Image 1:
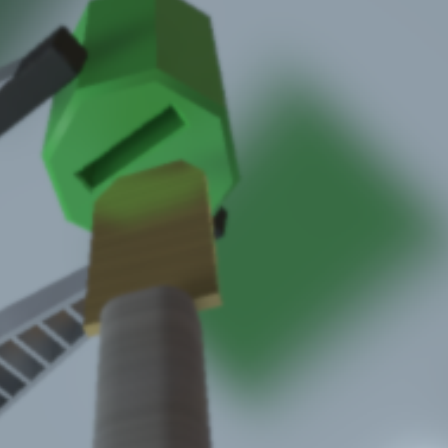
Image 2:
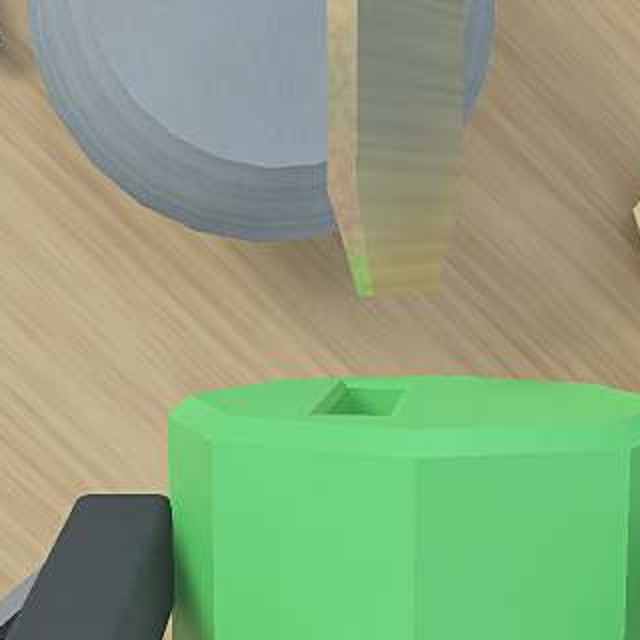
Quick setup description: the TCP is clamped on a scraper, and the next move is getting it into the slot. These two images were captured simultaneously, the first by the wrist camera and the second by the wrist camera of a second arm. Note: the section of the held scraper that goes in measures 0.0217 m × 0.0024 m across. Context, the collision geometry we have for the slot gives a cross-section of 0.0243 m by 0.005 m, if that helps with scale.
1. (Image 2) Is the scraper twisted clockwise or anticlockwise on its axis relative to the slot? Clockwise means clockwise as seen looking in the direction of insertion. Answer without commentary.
Clockwise
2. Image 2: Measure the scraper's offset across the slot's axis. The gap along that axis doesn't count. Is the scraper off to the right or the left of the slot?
It's off to the right.
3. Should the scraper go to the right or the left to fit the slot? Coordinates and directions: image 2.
It should go to the left.
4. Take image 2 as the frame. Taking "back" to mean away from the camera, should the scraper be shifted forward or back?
forward
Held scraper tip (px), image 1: (149,171)
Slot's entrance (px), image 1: (130,150)
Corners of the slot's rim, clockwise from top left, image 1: (77,174), (171,106), (186,125), (92,191)
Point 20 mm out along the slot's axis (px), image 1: (129,202)
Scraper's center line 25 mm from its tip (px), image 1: (150,243)
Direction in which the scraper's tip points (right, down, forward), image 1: [0.01, -0.69, 0.72]
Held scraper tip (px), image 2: (398,292)
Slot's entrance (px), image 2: (365,396)
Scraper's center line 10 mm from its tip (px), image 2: (399,166)
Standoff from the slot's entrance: 8.2 mm
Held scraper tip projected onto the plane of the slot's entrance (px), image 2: (398,392)
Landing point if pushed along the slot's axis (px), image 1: (149,151)
